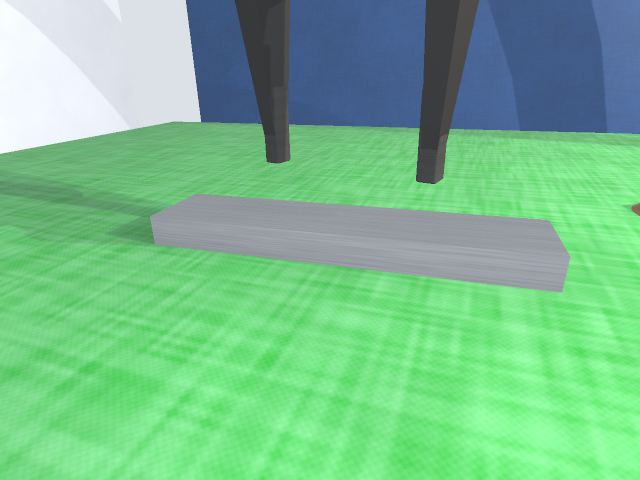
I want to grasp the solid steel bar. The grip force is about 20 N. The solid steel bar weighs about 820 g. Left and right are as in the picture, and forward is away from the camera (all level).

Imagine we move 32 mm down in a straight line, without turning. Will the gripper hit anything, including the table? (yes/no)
yes
